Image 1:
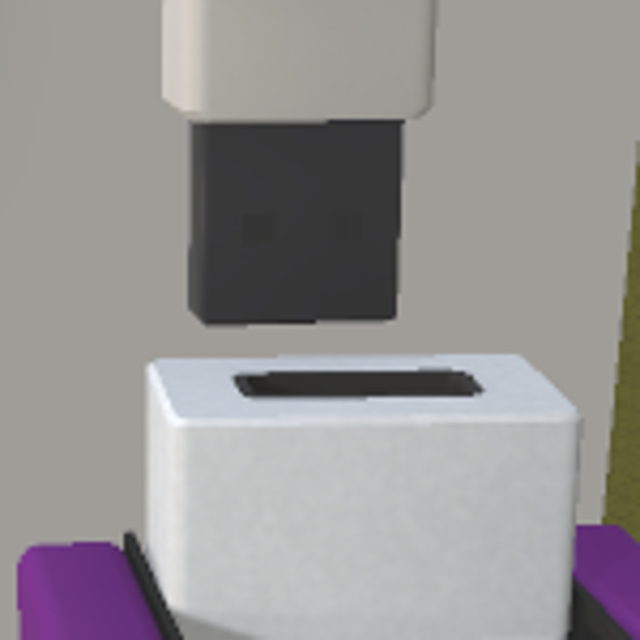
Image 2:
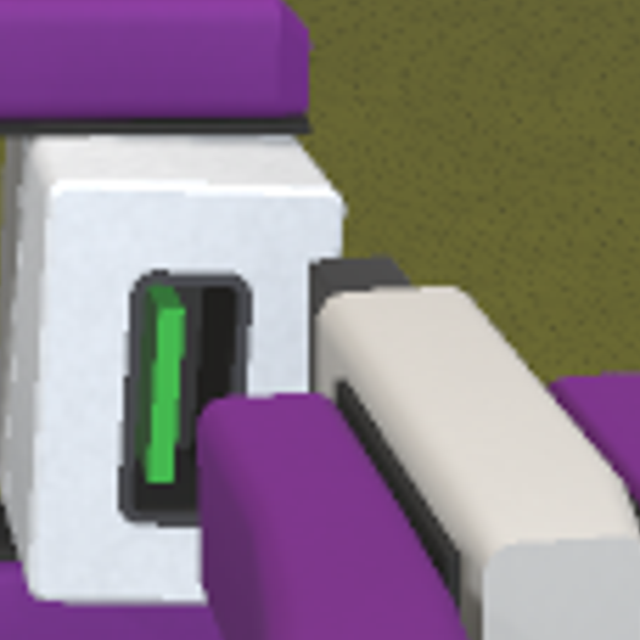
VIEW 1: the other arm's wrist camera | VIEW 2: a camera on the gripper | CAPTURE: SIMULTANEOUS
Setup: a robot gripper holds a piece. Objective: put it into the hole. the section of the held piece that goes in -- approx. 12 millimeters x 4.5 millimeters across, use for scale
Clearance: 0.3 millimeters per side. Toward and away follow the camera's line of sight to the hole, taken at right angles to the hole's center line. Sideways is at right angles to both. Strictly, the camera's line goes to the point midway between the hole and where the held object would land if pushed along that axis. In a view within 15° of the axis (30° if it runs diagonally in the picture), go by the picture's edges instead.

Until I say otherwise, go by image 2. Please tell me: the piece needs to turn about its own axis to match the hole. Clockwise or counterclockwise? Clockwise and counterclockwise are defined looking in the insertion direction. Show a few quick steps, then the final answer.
Across its tip, its midline runs from (308, 370) to (391, 365)
Matched to the hole, that would run from (308, 366) to (391, 369)
So it's rolled about 5° counterclockwise
Final answer: clockwise
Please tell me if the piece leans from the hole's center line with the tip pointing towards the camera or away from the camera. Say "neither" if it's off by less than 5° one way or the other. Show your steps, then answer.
Tip at (350, 367)
30 mm back along its center line: (469, 548)
If it were straight, that would be at (469, 548)
The difference has a component of 0.0 px away from the camera
At about 20.39 px/mm, that's 0.0 / 20.39 = 0.0 mm
Its tail end leans asin(0.0 / 30) = 0° that way
Final answer: neither
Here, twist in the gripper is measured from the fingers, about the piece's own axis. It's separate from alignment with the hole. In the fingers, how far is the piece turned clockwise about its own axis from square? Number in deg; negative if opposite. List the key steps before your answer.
Across its tip, its midline runs from (308, 370) to (391, 365)
Square in the fingers, that would run from (308, 370) to (391, 365)
So it's rolled about 0°
Final answer: 0
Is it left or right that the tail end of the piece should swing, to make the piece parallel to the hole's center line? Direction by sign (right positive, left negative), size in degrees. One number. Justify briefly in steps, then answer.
Tip at (350, 367)
30 mm back along its center line: (469, 548)
If it were straight, that would be at (469, 548)
The difference has a component of 0.0 px left
At about 22.19 px/mm, that's 0.0 / 22.19 = 0.0 mm
Its tail end leans asin(0.0 / 30) = 0° that way
Final answer: 0
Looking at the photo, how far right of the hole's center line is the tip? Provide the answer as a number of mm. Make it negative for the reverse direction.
8.5
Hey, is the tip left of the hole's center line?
no
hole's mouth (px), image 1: (357, 384)
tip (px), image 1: (292, 316)
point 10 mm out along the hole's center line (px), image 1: (363, 209)
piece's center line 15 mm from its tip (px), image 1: (297, 59)
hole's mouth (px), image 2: (184, 400)
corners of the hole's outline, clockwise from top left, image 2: (144, 284), (239, 287), (223, 514), (130, 512)
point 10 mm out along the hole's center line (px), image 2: (211, 455)
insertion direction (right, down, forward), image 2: [-0.13, -0.40, 0.91]
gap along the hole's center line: 2.2 mm
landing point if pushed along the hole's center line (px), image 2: (342, 356)
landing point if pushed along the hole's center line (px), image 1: (291, 353)
